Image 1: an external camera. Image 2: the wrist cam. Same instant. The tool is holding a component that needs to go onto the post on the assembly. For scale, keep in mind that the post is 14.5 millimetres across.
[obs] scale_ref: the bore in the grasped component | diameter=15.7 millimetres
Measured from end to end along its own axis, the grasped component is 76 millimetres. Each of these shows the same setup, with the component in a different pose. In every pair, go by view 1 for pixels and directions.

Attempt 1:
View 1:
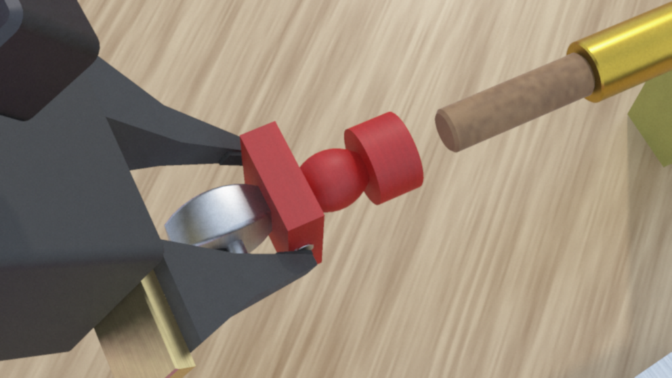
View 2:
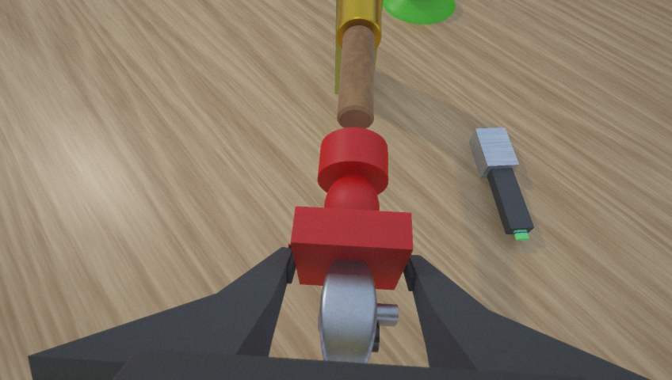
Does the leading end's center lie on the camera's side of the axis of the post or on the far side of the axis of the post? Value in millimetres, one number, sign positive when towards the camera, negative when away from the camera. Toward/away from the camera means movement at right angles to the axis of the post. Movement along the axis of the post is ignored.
0

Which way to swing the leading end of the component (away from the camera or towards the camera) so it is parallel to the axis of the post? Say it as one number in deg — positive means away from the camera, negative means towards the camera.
0

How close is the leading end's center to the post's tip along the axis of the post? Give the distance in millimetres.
14 mm

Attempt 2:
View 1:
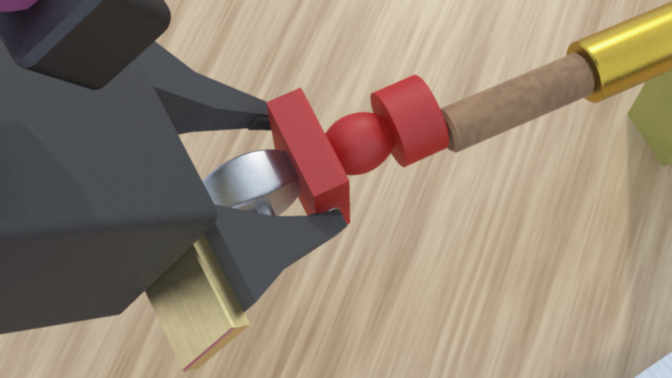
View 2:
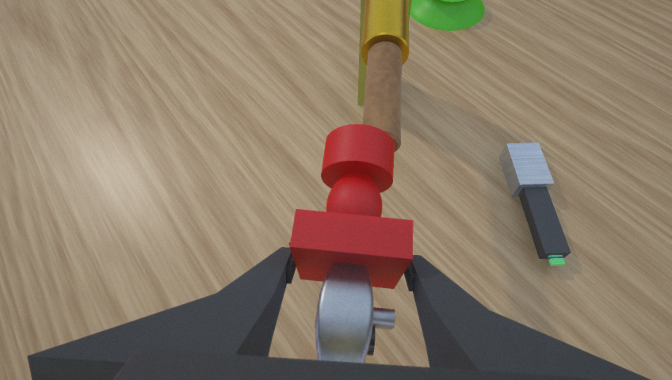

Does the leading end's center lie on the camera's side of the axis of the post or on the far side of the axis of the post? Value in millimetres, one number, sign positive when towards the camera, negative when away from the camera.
-2

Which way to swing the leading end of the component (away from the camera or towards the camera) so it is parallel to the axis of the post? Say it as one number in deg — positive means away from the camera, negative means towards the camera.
+4

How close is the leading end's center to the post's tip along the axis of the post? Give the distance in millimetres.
1 mm

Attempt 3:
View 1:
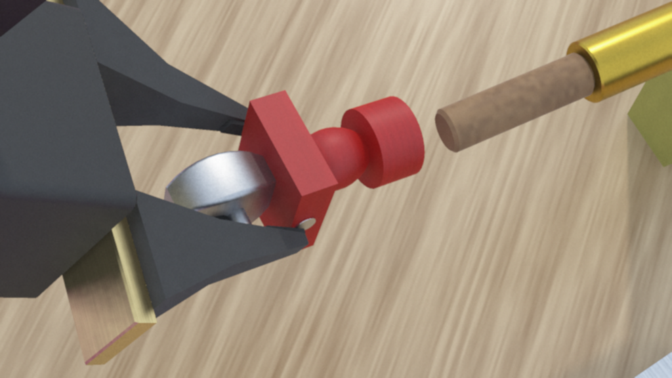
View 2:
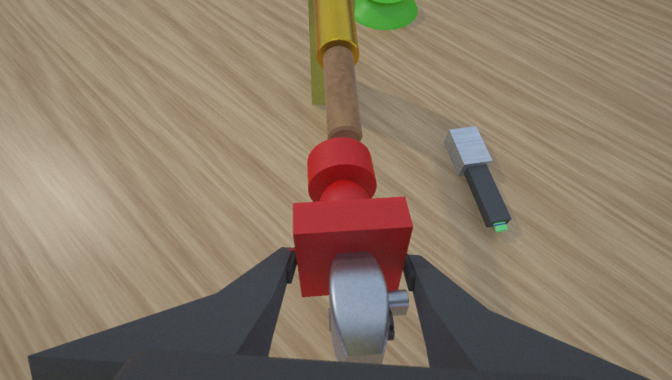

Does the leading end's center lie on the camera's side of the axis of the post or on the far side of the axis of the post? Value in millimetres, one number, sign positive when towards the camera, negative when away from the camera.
+1

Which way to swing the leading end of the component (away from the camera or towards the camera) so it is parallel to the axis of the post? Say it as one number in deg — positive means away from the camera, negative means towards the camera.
-11

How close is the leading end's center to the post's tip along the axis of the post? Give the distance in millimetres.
13 mm
